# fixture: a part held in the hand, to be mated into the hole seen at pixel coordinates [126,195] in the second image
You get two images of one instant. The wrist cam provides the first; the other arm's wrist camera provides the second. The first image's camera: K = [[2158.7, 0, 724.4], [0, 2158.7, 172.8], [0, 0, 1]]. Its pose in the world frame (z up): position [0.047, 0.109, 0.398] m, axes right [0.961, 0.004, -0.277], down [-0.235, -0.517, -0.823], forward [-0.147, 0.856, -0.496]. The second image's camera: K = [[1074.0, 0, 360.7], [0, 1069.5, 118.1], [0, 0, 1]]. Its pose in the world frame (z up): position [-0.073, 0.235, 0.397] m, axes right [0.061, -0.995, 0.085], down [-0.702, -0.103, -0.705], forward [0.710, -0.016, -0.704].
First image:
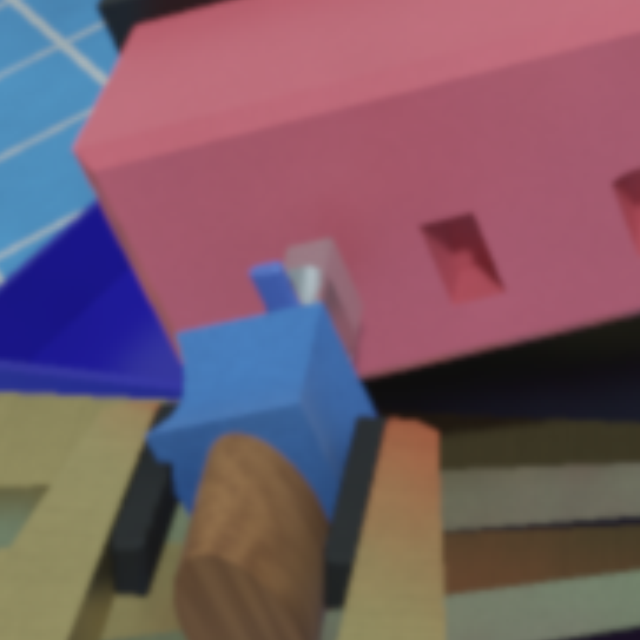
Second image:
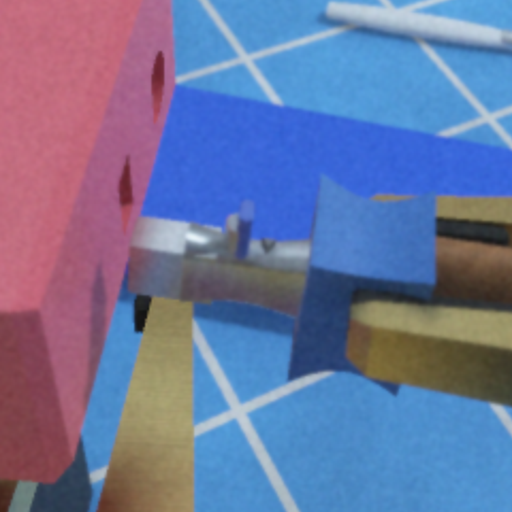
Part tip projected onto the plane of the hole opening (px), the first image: [332, 254]
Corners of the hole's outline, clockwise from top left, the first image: [418, 225], [473, 211], [506, 292], [452, 305]
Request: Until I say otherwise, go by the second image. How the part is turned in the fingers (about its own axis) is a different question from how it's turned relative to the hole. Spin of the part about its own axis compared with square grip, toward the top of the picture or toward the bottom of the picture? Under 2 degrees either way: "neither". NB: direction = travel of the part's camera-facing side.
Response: Down
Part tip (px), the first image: [326, 274]
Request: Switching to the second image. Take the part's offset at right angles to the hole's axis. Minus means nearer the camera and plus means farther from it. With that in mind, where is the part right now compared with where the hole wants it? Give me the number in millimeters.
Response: -9.0 mm
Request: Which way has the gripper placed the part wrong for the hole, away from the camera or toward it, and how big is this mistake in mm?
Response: Toward the camera, 9.0 mm.
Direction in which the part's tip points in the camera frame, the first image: [-0.01, -0.58, 0.82]
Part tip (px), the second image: [132, 254]
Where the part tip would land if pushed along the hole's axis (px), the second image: [100, 251]
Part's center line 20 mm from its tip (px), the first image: [288, 442]
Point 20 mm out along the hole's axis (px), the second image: [316, 214]
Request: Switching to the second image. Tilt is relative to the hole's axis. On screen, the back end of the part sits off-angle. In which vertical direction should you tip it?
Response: Up
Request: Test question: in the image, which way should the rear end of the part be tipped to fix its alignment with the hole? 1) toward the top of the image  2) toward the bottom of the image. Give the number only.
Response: 1
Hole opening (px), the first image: [462, 259]
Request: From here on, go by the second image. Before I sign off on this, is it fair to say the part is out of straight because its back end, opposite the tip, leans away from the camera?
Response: Yes
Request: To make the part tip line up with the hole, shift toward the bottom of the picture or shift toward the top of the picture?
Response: Up
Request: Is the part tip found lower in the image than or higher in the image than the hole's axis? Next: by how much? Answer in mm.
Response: Lower, 5.8 mm
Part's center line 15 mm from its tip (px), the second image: [287, 277]
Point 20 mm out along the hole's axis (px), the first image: [433, 408]
